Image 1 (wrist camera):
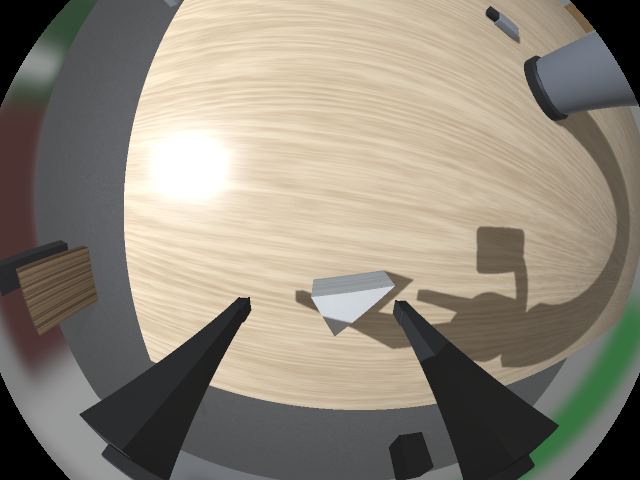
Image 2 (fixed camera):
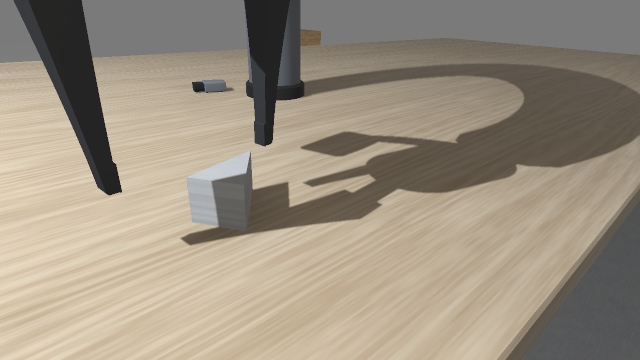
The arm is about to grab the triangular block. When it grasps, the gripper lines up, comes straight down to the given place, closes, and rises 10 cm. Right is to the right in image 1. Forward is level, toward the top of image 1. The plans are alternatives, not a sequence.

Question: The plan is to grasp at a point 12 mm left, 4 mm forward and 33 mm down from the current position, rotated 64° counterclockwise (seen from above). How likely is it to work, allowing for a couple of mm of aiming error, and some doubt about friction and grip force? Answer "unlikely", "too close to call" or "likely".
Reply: too close to call

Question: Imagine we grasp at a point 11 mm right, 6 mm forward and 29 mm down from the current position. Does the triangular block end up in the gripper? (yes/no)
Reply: yes

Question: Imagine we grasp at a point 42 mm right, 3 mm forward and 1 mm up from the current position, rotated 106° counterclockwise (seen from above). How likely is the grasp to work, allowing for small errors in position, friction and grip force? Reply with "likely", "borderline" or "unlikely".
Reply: unlikely

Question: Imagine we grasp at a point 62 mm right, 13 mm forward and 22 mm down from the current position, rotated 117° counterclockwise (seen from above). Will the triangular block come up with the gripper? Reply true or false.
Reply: false

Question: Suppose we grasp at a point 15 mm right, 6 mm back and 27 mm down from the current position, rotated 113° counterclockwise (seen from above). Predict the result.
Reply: It's held firmly, and lifts cleanly.

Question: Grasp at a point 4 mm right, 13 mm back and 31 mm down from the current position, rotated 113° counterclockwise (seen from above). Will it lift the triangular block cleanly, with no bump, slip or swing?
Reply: Yes

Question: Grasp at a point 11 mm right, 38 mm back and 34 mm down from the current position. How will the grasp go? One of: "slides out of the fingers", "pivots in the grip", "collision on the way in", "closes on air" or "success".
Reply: closes on air

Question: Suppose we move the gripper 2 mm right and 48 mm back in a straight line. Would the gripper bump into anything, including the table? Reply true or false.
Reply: false

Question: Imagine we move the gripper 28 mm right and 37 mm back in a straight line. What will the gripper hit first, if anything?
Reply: Nothing
